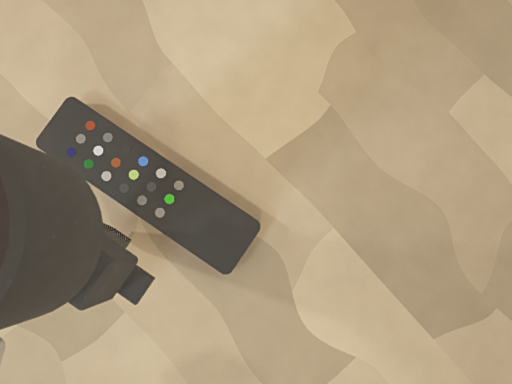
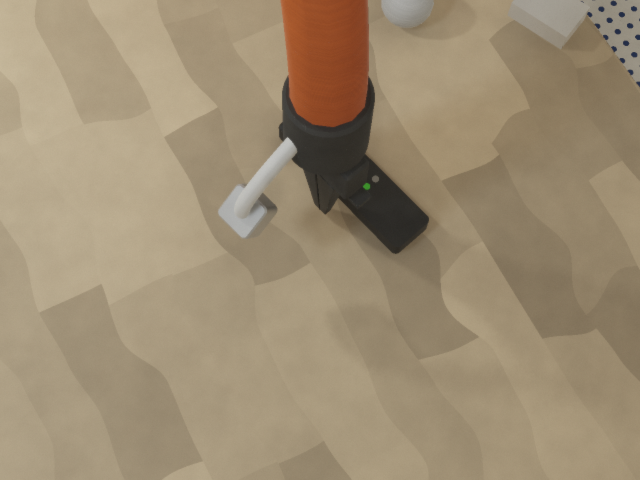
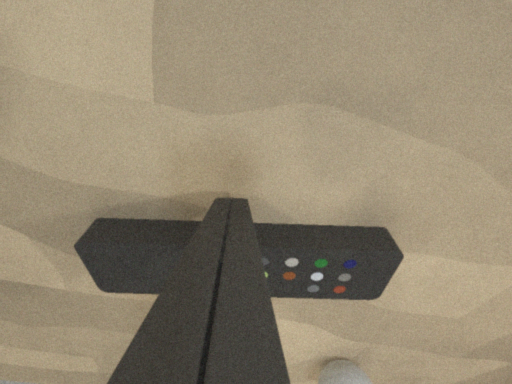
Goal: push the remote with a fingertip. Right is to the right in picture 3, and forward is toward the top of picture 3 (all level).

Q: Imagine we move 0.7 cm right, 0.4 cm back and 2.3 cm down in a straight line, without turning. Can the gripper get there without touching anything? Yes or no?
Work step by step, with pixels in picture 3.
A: Path of the gripper's tip: (232, 202) to (248, 183)
Height above the table: 0.9 cm to -1.4 cm
After 1.0 cm, a finger hits the table at (240, 188).
Answer: No
